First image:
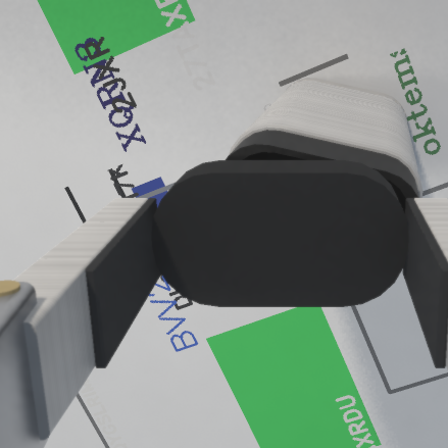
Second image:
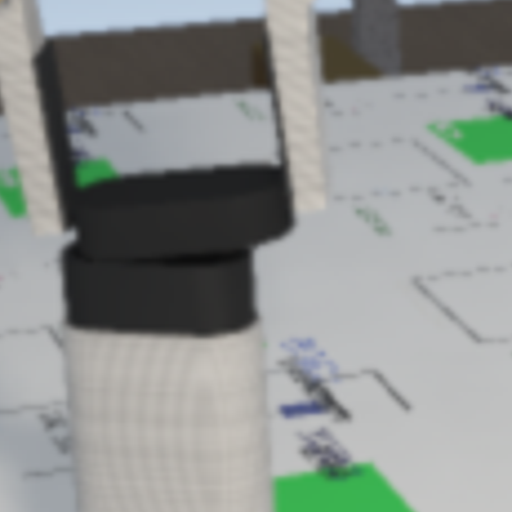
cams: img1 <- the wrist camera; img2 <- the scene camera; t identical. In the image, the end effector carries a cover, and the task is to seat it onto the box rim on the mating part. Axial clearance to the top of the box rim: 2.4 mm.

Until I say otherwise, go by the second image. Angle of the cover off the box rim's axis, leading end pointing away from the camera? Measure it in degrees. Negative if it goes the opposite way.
0
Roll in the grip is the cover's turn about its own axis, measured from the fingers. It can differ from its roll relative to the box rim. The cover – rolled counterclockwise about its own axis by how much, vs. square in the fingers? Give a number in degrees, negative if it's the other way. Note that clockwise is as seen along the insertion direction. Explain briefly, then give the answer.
Across its leading end, its midline runs from (80, 246) to (295, 227)
Square in the fingers, that would run from (80, 246) to (295, 227)
So it's rolled about 0°
Answer: 0
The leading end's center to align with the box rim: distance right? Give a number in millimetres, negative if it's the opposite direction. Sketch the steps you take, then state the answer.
Leading end at (188, 236), box rim at (156, 250)
Gap along the axis ≈ 2.4 mm
Pushed straight on, it lands at (189, 246)
Its miss has a component of 32.8 px right
Scale that way ≈ 4.3 px/mm
Offset = 32.8 / 4.3 = 7.6 mm
Answer: -7.6
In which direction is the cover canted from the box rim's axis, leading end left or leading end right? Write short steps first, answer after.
Leading end at (188, 236)
10 mm back along its center line: (181, 197)
If it were straight, that would be at (185, 196)
The difference has a component of 3.8 px left
At about 4.31 px/mm, that's 3.8 / 4.31 = 0.9 mm
Its tail end leans asin(0.9 / 10) = 5° that way, so its leading end points right
Answer: right
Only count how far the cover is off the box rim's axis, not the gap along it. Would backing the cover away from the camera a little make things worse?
Yes
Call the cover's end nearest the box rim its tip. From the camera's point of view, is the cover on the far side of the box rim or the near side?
The far side
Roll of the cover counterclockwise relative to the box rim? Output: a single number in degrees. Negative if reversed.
12
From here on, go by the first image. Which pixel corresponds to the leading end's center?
(282, 223)
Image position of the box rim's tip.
(316, 208)
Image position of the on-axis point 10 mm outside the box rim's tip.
(312, 221)
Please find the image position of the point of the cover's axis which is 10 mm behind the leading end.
(280, 237)
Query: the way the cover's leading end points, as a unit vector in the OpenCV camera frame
[0.00, -0.31, 0.95]
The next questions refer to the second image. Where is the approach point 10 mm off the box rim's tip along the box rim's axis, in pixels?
(153, 210)
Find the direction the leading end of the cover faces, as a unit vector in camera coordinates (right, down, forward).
[0.07, 0.94, 0.35]
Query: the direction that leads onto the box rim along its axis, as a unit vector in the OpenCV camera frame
[-0.01, 0.95, 0.32]
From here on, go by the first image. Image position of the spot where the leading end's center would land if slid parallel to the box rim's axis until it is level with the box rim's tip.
(284, 220)
